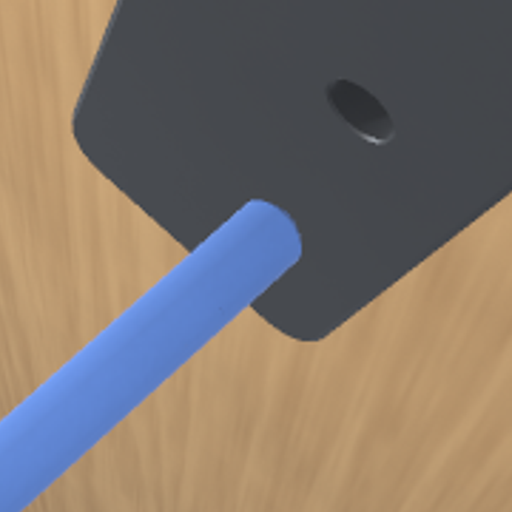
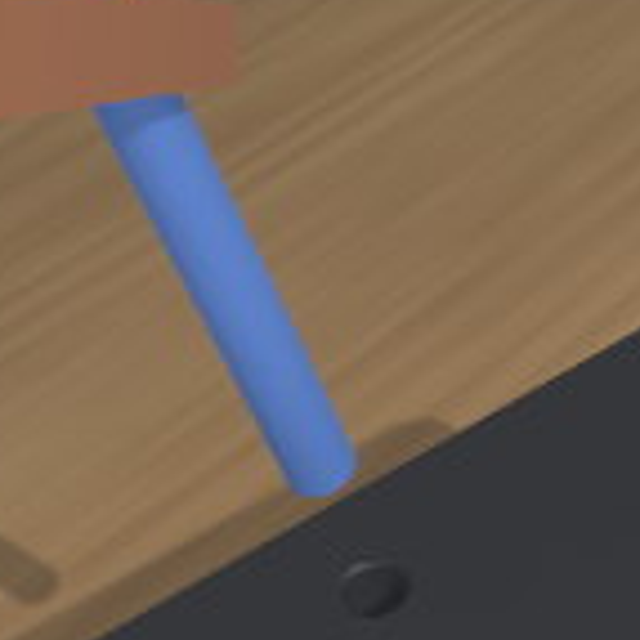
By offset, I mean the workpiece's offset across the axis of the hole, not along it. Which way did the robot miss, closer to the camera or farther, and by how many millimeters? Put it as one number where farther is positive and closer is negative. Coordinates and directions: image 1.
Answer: -0.8 mm
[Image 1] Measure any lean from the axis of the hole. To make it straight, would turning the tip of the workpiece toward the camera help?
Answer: Yes
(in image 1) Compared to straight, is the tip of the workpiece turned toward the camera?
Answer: No
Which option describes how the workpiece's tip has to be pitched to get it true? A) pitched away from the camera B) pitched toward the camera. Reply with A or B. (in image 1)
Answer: B
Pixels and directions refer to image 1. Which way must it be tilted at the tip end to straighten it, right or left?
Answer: left
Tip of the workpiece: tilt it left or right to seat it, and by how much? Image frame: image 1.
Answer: Left by 5.9°
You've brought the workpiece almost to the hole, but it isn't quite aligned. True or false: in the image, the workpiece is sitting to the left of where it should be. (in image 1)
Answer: False
